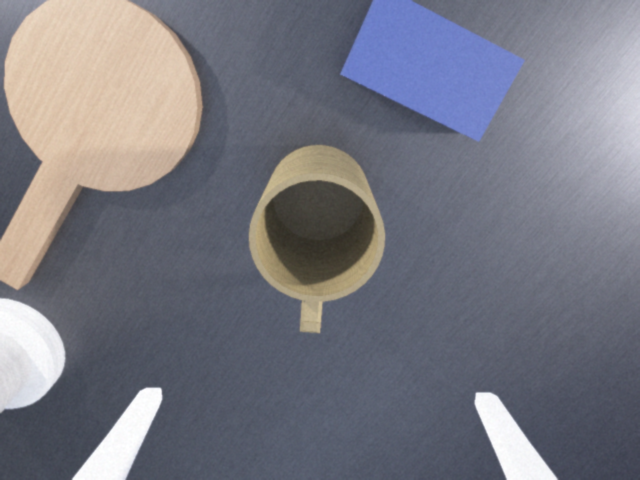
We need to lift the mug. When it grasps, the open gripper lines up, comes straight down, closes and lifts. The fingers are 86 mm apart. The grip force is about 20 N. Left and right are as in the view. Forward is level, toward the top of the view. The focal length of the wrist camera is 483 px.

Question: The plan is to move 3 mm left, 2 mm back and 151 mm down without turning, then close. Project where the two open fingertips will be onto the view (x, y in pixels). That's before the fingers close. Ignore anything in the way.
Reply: (240, 228) and (391, 230)

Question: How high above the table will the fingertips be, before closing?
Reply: 76 mm

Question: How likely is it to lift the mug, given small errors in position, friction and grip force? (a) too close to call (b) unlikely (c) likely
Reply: c

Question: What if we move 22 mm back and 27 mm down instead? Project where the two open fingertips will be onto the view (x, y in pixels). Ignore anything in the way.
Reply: (193, 397) and (445, 400)

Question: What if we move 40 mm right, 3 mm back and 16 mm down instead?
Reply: (310, 368) and (592, 372)

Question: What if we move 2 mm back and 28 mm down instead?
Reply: (188, 346) and (449, 349)

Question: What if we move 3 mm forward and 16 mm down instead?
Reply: (176, 350) and (461, 354)
